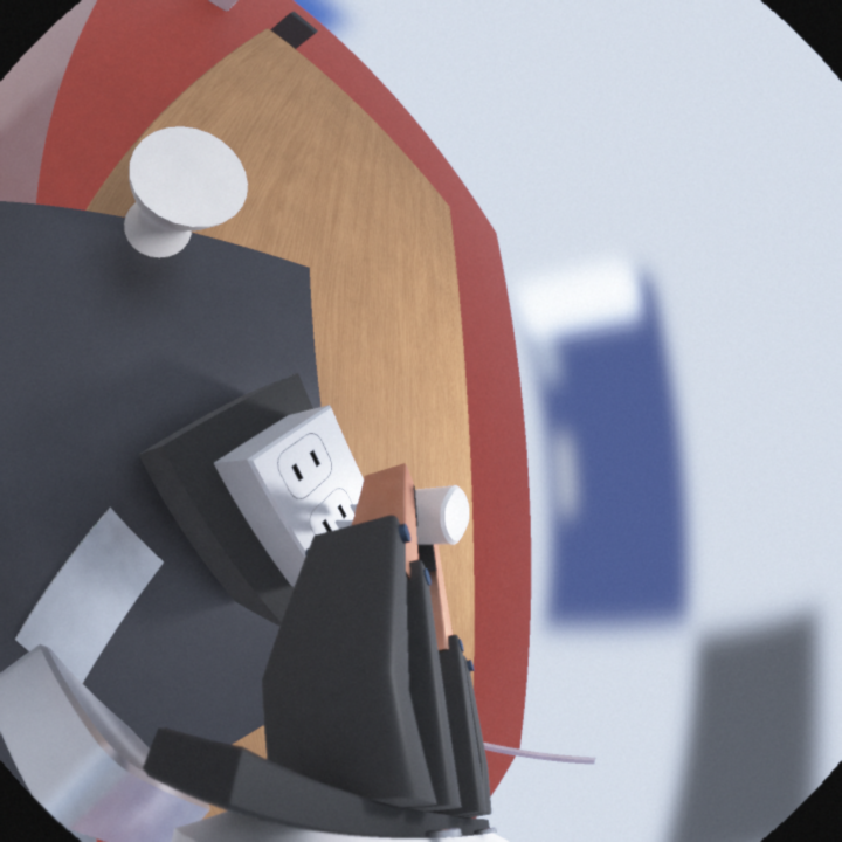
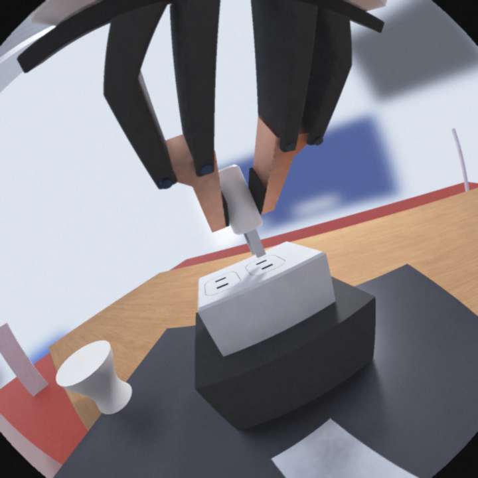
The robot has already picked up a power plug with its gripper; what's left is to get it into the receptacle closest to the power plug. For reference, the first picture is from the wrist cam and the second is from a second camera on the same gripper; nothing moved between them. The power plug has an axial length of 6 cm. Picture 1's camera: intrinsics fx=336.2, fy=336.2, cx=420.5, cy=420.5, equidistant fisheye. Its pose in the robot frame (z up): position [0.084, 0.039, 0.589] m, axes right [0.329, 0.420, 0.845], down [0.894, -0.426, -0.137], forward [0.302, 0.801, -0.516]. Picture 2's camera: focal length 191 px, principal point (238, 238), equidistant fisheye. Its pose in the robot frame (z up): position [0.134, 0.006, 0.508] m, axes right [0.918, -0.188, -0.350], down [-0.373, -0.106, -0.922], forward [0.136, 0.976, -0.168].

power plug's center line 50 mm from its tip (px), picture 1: (436, 515)
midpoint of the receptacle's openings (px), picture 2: (264, 264)
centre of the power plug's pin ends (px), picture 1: (345, 517)
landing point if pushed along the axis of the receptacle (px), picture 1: (334, 517)
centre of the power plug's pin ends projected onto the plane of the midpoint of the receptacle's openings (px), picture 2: (262, 264)
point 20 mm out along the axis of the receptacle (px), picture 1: (364, 521)

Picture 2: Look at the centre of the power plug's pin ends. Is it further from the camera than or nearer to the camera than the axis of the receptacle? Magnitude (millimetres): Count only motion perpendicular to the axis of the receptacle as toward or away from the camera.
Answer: 0 mm
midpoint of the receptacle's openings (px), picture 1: (334, 519)
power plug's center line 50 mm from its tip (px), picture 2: (229, 184)

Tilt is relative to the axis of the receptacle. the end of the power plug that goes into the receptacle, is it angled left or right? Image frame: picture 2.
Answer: right
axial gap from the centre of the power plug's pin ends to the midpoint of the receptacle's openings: 8 mm
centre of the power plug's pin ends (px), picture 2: (258, 254)
